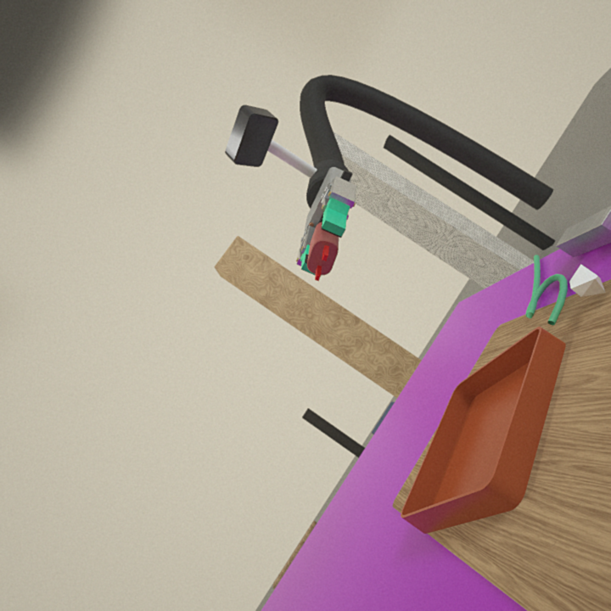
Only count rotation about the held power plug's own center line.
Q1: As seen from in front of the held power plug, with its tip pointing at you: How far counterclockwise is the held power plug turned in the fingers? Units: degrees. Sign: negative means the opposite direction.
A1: 7
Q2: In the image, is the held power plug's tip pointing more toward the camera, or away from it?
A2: toward
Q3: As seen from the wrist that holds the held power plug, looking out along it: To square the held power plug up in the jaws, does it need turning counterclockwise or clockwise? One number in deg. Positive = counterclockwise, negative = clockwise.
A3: 7
